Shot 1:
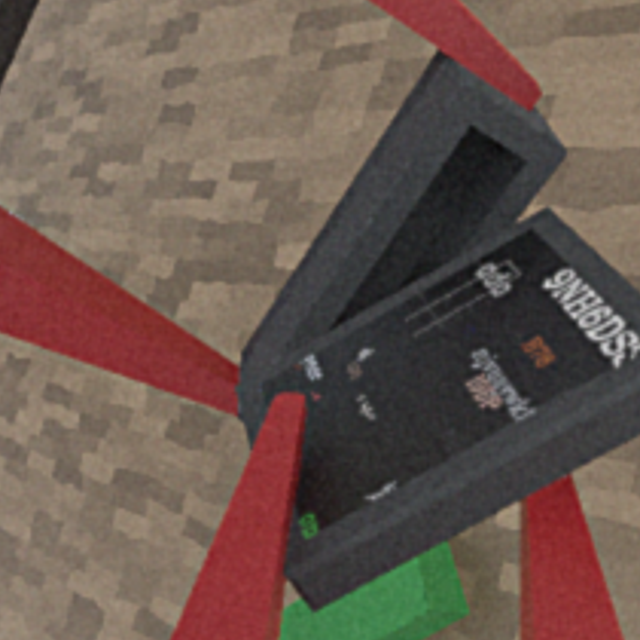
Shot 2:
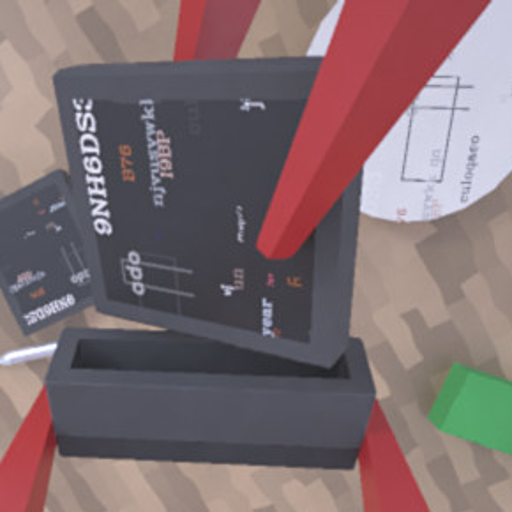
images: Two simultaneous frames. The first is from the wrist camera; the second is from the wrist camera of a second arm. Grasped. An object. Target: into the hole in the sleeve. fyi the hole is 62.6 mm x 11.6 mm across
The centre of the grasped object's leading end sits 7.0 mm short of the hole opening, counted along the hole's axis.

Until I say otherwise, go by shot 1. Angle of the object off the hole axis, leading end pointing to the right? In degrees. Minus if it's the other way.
-8.6
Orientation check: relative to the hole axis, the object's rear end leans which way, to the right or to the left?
Right
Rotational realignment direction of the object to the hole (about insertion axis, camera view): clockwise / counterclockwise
counterclockwise
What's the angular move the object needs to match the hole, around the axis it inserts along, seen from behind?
30.1 degrees counterclockwise
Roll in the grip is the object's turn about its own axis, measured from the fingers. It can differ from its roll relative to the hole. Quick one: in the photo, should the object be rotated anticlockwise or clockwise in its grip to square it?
It should be rotated clockwise in its grip.
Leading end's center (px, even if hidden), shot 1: [397, 315]
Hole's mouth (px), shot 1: [391, 295]
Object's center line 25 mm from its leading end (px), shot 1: [439, 387]
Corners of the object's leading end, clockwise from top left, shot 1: [242, 384], [541, 212], [554, 244], [261, 412]
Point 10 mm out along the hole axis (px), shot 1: [397, 321]
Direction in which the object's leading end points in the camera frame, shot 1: [-0.20, -0.54, 0.82]
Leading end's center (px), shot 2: [210, 331]
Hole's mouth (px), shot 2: [209, 358]
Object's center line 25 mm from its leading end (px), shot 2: [203, 219]
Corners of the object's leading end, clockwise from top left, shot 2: [102, 314], [119, 303], [340, 352], [327, 368]
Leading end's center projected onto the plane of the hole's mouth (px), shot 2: [209, 356]
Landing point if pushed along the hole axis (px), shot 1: [393, 296]
